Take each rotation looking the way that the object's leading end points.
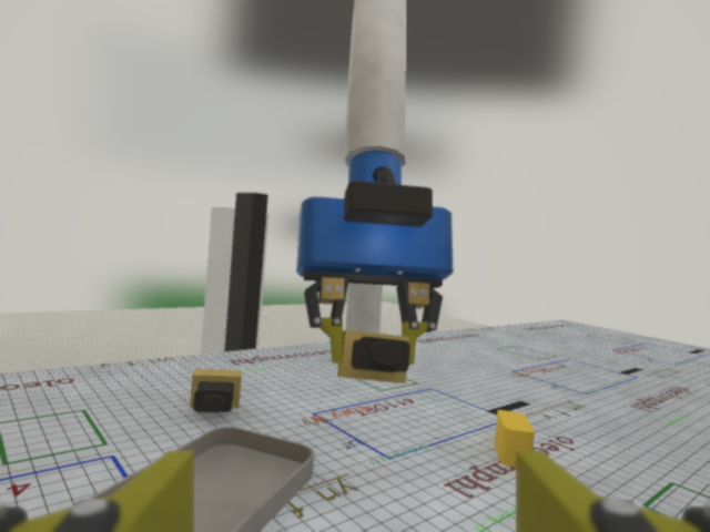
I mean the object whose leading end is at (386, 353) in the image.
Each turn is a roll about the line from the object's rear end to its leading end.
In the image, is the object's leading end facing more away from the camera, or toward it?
Toward

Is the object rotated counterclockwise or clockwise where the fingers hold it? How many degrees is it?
4.2 deg counterclockwise
